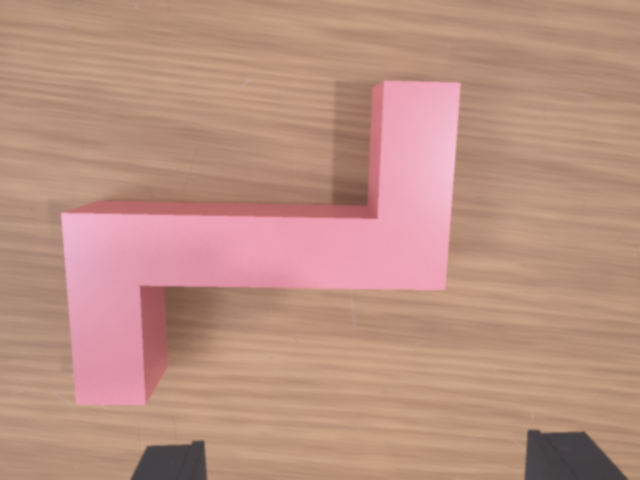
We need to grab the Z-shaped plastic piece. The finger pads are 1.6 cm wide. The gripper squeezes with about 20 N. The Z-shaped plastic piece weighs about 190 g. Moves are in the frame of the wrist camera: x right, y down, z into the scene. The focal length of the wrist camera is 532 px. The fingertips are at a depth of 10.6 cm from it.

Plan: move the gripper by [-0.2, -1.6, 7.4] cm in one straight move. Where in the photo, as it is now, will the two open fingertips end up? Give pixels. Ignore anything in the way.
[249, 331] and [435, 326]

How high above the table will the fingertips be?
5.6 cm

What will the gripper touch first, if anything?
Nothing

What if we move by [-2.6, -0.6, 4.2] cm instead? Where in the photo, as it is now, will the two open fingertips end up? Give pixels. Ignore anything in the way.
[146, 386] and [373, 379]

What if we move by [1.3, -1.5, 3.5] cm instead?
[286, 360] and [524, 353]

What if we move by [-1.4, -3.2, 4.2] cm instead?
[190, 292] and [416, 285]

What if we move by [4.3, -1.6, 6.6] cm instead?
[385, 333] and [580, 328]

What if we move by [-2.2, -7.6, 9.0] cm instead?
[200, 158] and [371, 154]

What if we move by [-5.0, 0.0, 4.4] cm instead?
[62, 406] and [287, 399]

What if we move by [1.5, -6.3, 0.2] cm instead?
[283, 157] and [593, 150]

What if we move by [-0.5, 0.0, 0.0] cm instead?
[183, 474] and [499, 464]
